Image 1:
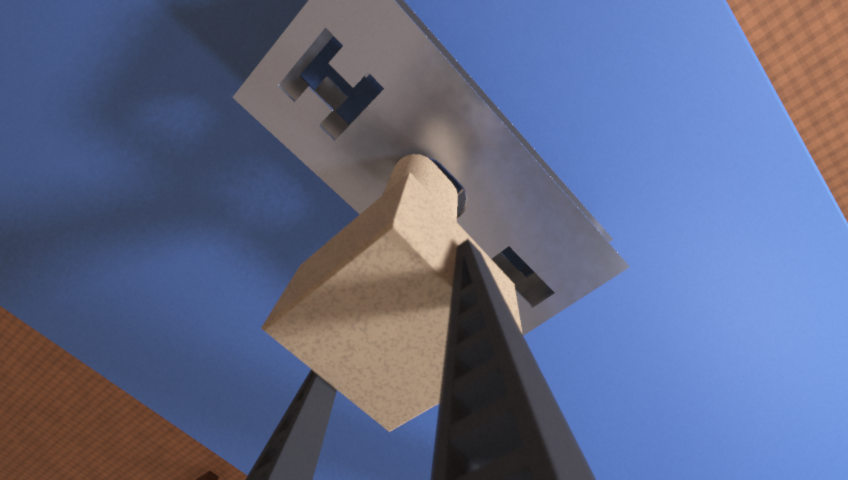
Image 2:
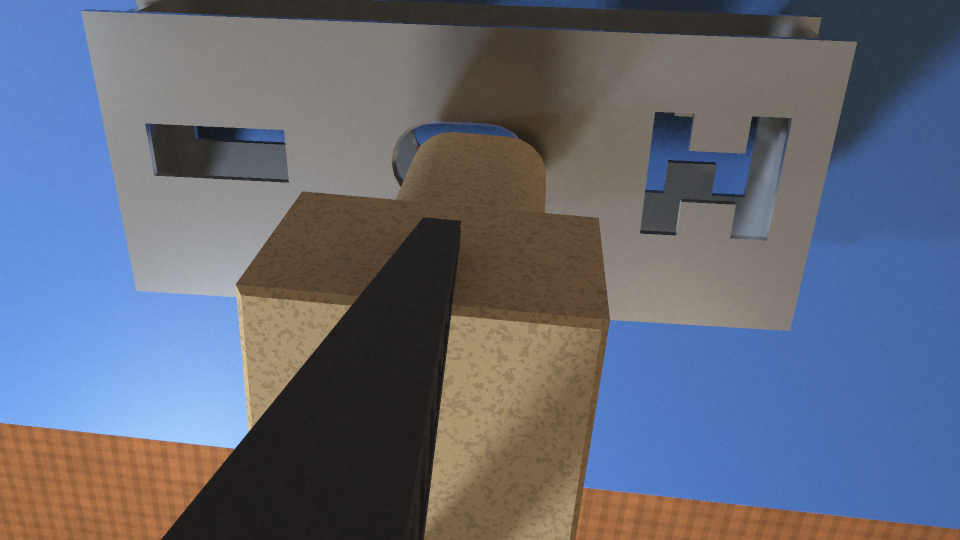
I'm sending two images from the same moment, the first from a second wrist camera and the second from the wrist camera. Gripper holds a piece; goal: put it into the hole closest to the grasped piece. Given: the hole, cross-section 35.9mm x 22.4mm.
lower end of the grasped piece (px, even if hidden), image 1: (425, 186)
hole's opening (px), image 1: (433, 190)
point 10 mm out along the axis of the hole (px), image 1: (432, 198)
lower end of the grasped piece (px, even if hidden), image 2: (479, 172)
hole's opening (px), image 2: (460, 165)
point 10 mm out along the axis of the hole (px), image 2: (456, 179)
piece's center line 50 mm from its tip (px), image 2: (460, 256)
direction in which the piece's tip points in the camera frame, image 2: [0.08, -0.46, 0.88]
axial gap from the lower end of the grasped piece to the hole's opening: 4.4 mm
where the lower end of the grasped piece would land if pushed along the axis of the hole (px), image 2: (480, 166)
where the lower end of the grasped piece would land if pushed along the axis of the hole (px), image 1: (426, 182)
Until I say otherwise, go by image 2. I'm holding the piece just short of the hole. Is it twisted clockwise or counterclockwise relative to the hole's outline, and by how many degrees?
Clockwise, 2 degrees.
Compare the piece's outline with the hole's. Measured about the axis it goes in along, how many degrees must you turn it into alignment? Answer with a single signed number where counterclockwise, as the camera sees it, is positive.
+2 degrees
